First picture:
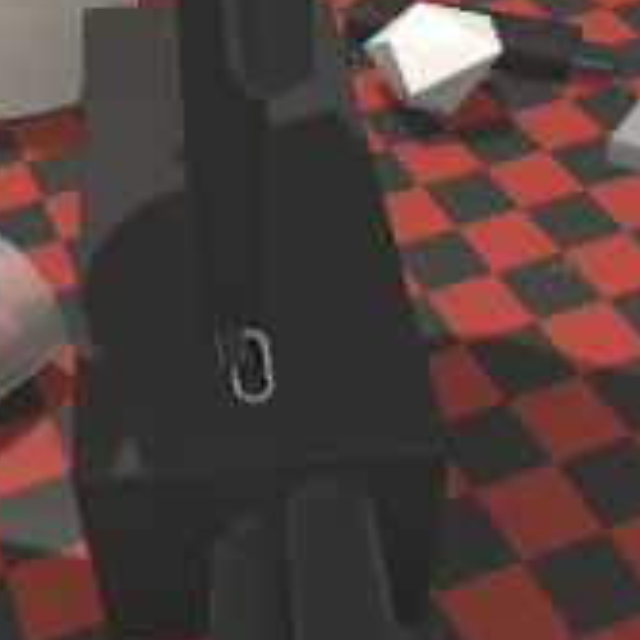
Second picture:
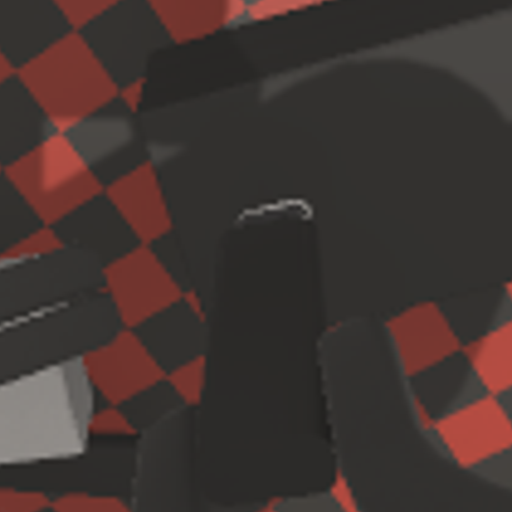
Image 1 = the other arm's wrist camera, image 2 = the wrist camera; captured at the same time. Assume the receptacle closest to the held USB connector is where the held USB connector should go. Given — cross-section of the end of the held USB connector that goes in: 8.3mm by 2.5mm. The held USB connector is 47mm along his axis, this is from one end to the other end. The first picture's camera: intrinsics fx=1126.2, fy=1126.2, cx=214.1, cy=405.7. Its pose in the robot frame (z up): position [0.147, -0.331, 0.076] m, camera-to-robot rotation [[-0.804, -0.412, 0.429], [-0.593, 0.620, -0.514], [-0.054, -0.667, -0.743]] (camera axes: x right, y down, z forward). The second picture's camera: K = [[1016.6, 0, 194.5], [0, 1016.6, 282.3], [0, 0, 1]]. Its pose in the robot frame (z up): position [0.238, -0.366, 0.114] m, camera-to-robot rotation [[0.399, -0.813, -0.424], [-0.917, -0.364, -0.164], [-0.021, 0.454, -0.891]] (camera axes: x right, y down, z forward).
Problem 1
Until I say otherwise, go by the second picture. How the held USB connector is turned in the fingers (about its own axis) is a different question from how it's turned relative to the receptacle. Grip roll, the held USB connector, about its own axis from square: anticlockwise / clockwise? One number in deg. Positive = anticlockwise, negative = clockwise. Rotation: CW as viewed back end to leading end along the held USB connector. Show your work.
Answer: Across its leading end, its midline runs from [237, 224] to [303, 212]
Square in the fingers, that would run from [241, 233] to [299, 202]
So it's rolled about 19° clockwise
Final answer: -19
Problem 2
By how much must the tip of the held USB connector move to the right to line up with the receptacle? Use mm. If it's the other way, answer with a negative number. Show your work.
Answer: Leading end at [270, 218], receptacle at [272, 219]
Gap along the axis ≈ 3.8 mm
Pushed straight in, it lands at [268, 206]
Its miss has a component of 2.3 px to the left
Scale that way ≈ 7.99 px/mm
Offset = 2.3 / 7.99 = 0.3 mm
Final answer: 0.3
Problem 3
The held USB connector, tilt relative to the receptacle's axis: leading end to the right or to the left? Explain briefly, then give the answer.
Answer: Leading end at [270, 218]
30 mm back along its center line: [268, 353]
If it were straight, that would be at [284, 343]
The difference has a component of 17.4 px to the left
At about 10.46 px/mm, that's 17.4 / 10.46 = 1.7 mm
Its back end leans asin(1.7 / 30) = 3° that way, so its leading end points to the right
Final answer: right
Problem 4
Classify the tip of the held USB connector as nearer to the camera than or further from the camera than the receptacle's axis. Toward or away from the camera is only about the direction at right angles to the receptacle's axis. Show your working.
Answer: The second picture: leading end at [270, 218], receptacle at [272, 219]
The first picture: leading end at [230, 339], receptacle at [251, 365]
Let g be the gap along the axis, d the offset away from the second picture's camera, and s the offset to the right in the second picture
s ≈ -0.3 mm
In the second picture it looks -0.2 mm out along the axis: 0.4 g + 0.92 d = -0.2
In the first picture it looks 2.6 mm out along the axis: 0.69 g - 0.07 d + 0.72 s = 2.6
Solving: g = 3.9 mm, d = -1.9 mm
Final answer: nearer
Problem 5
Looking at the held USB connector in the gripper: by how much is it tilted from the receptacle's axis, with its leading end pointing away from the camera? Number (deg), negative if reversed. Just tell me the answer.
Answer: -2
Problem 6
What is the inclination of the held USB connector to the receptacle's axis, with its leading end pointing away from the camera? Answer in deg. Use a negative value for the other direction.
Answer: -2
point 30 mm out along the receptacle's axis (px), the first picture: [239, 102]
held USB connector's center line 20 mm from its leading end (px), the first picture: [226, 176]
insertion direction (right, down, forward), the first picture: [0.05, 0.67, 0.74]
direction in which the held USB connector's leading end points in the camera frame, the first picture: [0.03, 0.62, 0.78]
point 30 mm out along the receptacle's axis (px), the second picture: [286, 339]
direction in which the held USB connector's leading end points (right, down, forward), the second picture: [0.07, -0.49, 0.87]
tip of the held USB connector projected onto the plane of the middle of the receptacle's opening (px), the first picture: [232, 366]
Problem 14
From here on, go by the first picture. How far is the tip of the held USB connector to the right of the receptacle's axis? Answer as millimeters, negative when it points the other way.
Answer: -1.9
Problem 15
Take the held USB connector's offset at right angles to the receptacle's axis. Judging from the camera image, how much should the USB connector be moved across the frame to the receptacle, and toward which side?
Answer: 1.9 mm toward the right
